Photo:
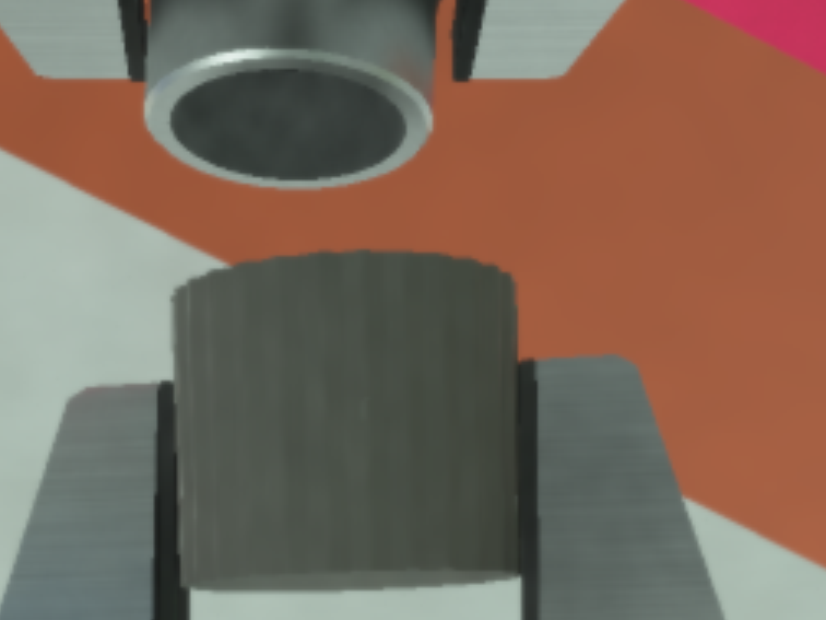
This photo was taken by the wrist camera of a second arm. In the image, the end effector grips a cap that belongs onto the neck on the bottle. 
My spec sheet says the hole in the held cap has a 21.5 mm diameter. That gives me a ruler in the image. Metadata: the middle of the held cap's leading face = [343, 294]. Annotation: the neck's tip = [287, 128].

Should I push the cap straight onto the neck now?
No. Tilt the cap's tail end 4° left and 8° to the near side, pivoting on its leading end. Move the cap 4 mm left and 3 mm to the near side. Then slide it straight on.
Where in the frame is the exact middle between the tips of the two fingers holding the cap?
[347, 378]
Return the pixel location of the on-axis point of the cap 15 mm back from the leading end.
[348, 502]
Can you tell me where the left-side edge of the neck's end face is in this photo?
[150, 123]
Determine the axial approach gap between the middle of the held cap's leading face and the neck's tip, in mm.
11
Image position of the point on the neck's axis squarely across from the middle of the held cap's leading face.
[281, 276]
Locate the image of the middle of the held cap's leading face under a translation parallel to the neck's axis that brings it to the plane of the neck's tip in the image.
[348, 150]
